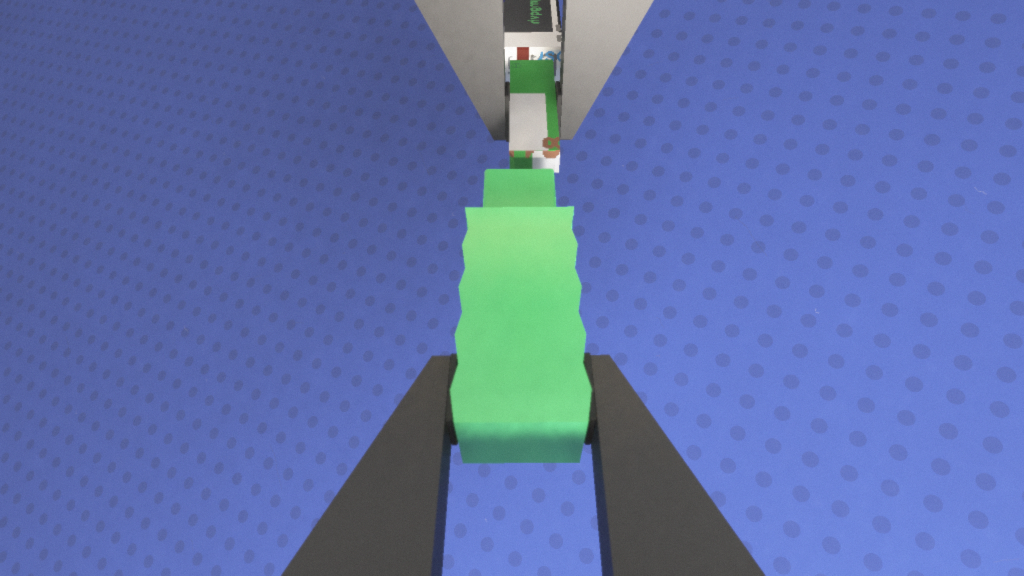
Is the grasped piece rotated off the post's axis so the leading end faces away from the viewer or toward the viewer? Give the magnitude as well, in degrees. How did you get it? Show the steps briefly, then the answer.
If it were straight, the grasped piece would be seen about 41° from end-on
It's seen about 41° from end-on
Its back end leans 41 - 41 = 0°
Final answer: 0°

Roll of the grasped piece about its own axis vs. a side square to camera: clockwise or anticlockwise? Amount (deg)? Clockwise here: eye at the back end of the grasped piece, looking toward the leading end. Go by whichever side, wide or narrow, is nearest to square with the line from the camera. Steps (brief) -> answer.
Across its leading end, its midline runs from (485, 186) to (553, 185)
Square to the camera, that would run from (485, 186) to (553, 185)
So it's rolled about 0°
Final answer: 0°

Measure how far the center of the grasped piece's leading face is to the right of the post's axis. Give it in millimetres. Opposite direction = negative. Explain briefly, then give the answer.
Leading end at (519, 185), post at (534, 164)
Gap along the axis ≈ 8.6 mm
Pushed straight on, it lands at (519, 164)
Its miss has a component of 15.2 px to the left
Scale that way ≈ 3.68 px/mm
Offset = 15.2 / 3.68 = 4.1 mm
Final answer: -4.1

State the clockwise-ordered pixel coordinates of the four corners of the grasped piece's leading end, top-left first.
(484, 168), (554, 167), (552, 202), (486, 202)

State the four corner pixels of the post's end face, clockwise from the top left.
(514, 157), (555, 157), (554, 172), (514, 172)

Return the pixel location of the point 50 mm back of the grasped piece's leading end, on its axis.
(520, 347)

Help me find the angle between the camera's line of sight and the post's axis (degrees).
39°

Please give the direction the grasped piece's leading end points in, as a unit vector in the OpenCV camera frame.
[0.00, -0.78, 0.63]

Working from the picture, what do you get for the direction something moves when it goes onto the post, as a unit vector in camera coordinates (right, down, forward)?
[0.00, -0.78, 0.62]

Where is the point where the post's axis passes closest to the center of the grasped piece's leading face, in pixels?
(535, 186)

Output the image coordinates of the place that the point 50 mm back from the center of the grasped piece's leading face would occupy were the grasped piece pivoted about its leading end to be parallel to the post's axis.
(520, 347)
